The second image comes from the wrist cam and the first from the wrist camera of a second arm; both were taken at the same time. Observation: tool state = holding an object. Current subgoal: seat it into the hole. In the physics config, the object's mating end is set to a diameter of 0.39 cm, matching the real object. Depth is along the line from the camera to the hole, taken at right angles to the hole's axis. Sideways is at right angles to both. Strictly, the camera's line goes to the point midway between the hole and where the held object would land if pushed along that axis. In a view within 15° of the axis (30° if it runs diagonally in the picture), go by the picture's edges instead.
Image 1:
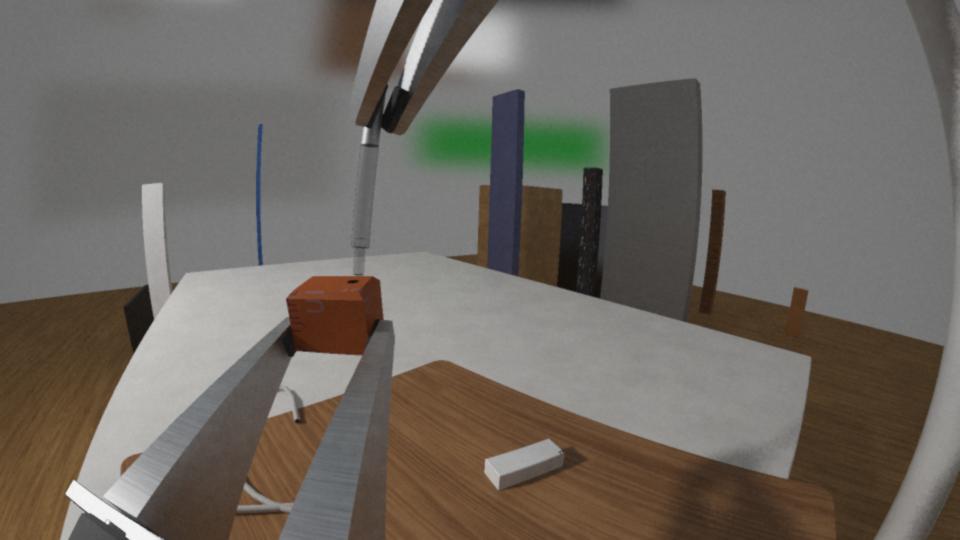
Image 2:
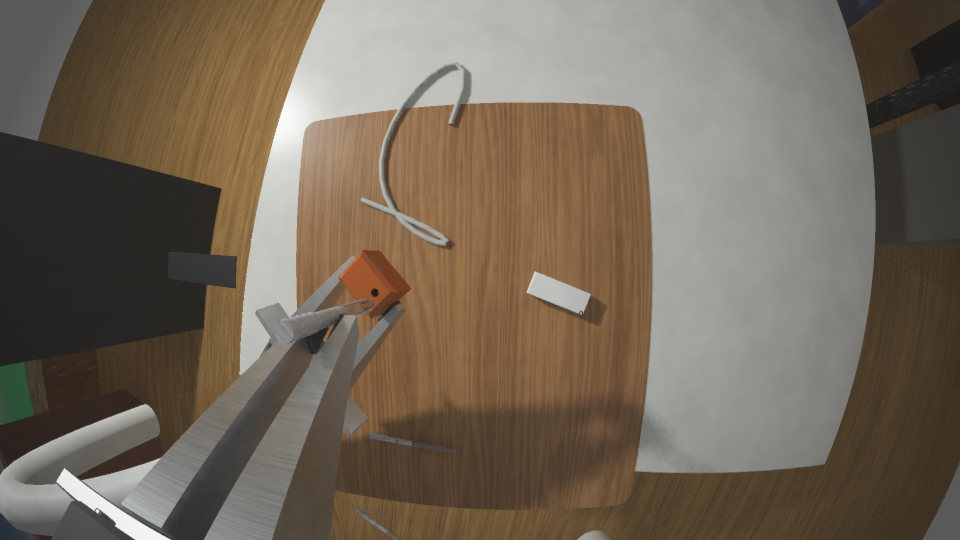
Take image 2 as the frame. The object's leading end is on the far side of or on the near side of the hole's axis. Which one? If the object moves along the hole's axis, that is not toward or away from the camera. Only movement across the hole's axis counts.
far side
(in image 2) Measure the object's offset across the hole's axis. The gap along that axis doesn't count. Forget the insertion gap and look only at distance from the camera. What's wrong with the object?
Too far from the camera.
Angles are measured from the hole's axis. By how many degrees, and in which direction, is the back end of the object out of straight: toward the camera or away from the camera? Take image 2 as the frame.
11.2°, toward the camera
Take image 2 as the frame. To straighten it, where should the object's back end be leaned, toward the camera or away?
It should be leaned away from the camera.
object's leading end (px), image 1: [358, 274]
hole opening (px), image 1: [353, 281]
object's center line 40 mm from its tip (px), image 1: [368, 156]
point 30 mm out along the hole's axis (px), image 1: [346, 196]
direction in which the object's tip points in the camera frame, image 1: [-0.09, 0.99, 0.11]
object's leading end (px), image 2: [371, 303]
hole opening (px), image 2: [374, 292]
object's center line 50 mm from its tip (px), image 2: [334, 315]
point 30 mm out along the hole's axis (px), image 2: [344, 299]
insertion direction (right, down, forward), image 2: [0.18, -0.05, 0.98]
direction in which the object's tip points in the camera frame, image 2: [-0.01, 0.00, 1.00]
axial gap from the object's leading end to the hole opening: 3.7 mm
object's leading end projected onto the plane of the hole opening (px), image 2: [374, 302]
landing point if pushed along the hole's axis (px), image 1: [359, 284]
